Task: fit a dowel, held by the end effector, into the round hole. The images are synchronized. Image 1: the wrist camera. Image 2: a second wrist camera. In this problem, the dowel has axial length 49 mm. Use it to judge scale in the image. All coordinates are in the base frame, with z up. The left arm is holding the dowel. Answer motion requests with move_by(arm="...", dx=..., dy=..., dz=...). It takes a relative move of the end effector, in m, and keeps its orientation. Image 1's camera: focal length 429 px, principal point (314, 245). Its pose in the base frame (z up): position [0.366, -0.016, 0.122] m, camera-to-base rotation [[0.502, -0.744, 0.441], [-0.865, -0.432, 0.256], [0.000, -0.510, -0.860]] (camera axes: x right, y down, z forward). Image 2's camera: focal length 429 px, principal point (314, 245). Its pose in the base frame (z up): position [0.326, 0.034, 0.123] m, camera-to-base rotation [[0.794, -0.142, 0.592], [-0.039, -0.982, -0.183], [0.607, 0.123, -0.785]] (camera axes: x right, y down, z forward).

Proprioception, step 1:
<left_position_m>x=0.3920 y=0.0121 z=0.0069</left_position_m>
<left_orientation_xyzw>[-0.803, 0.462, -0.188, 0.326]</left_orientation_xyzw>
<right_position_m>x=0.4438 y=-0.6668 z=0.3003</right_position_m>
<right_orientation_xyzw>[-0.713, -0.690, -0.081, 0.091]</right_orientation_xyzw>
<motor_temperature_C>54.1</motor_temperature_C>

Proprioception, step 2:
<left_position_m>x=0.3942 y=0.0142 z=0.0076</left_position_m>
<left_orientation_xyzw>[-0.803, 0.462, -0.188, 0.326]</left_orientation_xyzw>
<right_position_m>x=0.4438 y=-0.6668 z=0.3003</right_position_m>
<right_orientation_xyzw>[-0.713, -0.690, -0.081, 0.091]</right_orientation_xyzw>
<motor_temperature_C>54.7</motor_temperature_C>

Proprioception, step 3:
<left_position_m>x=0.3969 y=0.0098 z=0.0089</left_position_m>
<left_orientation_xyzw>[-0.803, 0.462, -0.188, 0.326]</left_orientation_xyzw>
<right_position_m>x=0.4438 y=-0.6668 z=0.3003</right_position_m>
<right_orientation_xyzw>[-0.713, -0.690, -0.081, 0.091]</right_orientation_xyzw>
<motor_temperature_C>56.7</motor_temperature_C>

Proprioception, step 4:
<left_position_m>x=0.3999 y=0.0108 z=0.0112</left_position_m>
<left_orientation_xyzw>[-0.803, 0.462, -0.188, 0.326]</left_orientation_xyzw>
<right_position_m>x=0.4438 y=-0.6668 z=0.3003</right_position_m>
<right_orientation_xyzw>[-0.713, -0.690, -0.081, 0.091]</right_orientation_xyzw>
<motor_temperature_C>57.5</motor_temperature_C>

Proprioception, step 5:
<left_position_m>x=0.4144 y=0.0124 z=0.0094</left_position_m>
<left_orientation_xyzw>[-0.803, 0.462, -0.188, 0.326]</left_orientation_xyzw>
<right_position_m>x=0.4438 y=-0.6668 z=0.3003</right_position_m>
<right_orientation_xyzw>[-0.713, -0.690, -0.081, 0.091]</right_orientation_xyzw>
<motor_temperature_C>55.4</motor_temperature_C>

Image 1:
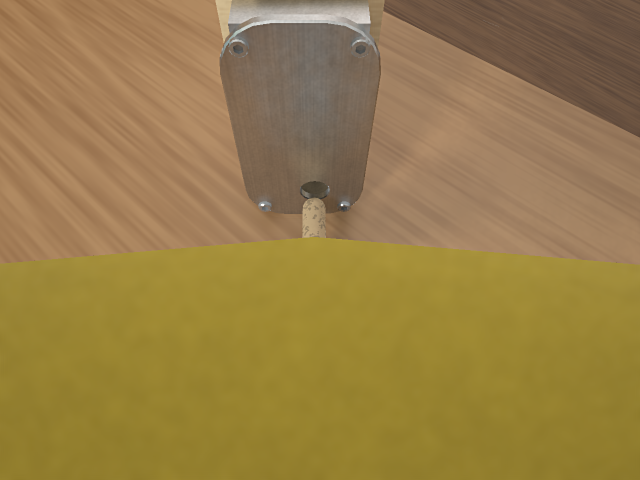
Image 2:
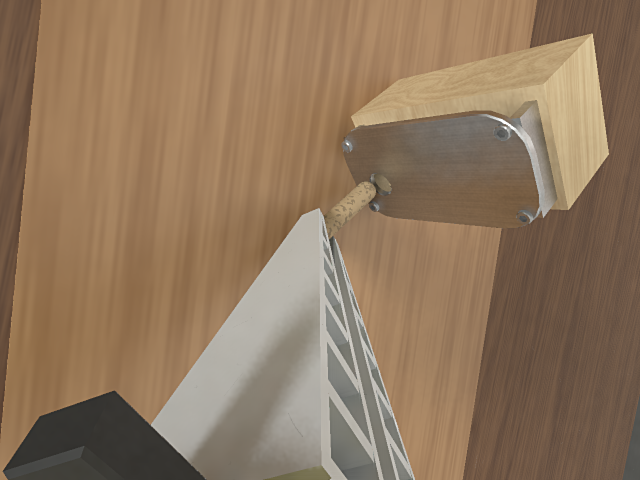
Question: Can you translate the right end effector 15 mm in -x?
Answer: move_by(arm="right", dx=-0.0150, dy=0.0000, dz=0.0000)
